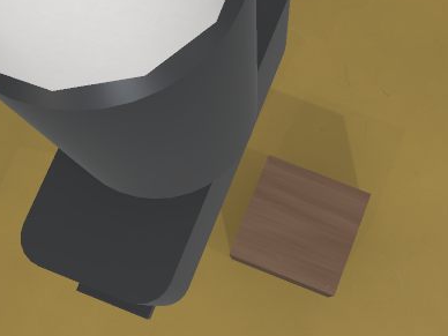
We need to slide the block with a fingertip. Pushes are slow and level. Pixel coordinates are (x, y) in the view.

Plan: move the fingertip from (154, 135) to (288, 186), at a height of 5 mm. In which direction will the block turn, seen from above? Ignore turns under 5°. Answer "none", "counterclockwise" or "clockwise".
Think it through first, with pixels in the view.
In the view, it goes mostly right.
The center of mass is at (299, 227).
The push's line passes above the center of mass.
Pushing right, above the center of mass, turns it clockwise.
Answer: clockwise
